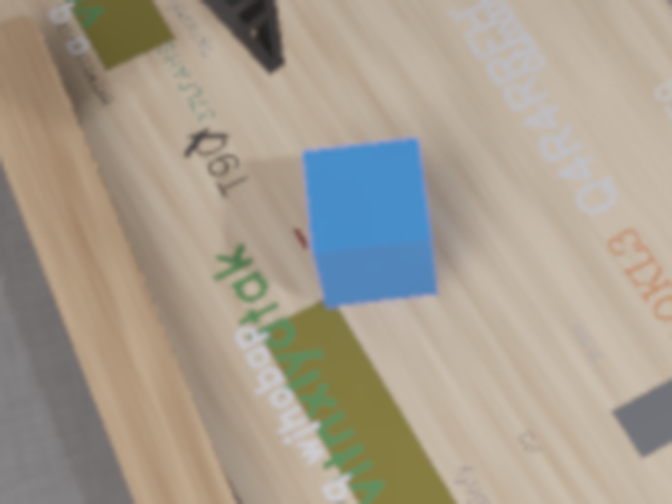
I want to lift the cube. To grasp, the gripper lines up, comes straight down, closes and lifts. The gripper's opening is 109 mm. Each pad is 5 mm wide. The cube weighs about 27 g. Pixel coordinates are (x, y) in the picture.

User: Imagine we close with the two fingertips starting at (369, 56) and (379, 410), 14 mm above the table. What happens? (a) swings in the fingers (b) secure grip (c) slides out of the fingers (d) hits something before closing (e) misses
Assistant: b
